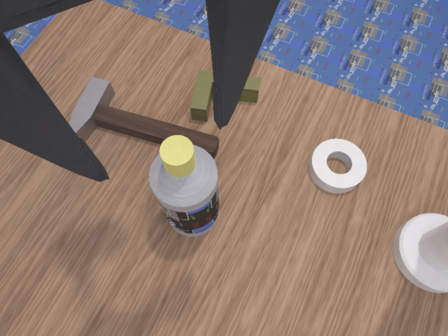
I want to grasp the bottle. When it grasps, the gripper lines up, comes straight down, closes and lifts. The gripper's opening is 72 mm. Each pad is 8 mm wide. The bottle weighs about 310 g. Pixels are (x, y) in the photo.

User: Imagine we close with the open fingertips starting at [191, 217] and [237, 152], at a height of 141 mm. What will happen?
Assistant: The fingers miss it, and close on air.
